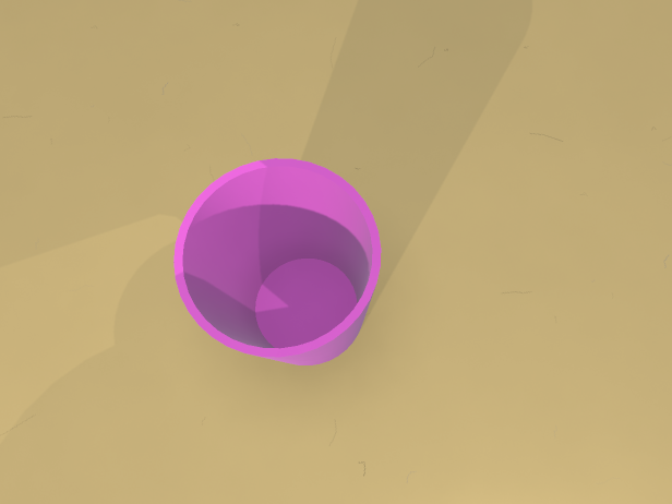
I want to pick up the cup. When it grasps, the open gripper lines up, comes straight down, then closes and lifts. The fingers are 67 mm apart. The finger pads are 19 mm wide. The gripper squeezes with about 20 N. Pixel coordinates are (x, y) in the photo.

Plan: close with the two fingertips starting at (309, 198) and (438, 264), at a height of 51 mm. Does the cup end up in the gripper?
No
